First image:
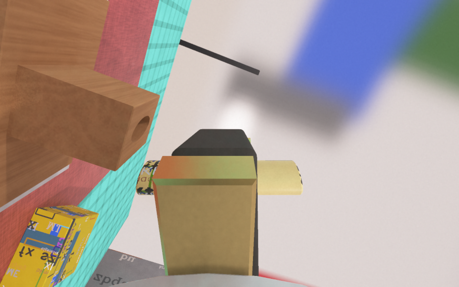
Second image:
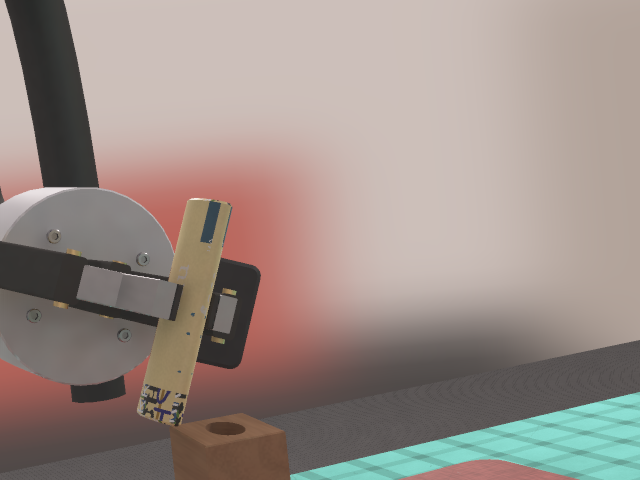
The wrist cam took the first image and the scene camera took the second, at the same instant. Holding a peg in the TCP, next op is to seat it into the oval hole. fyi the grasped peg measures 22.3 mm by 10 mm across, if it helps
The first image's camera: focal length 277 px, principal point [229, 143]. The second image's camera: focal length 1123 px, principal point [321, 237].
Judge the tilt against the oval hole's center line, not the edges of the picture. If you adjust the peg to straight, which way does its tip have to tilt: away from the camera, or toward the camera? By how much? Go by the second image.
Away from the camera, 6 degrees
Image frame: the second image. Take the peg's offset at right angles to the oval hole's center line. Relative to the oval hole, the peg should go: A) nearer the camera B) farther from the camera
B
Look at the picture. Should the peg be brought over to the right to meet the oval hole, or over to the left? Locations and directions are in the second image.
right
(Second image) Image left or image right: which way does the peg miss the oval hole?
Image left
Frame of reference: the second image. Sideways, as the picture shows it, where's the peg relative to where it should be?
Too far left
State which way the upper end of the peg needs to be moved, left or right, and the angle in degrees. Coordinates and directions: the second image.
Left, 20 degrees
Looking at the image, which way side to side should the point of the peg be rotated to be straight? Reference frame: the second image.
Right
